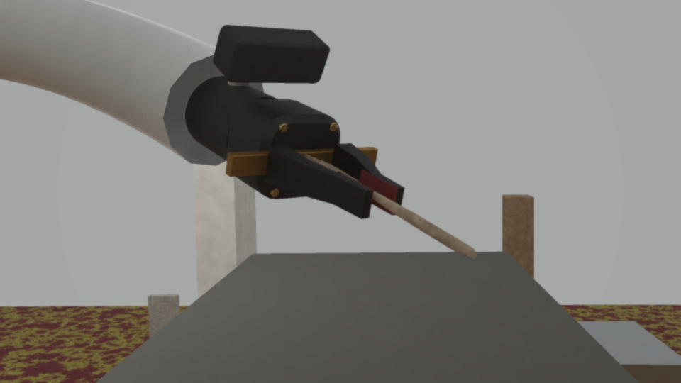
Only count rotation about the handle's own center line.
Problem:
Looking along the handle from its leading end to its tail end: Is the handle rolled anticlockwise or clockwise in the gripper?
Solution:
Clockwise
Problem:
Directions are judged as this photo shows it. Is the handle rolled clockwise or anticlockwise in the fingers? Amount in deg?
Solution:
Clockwise, 20°
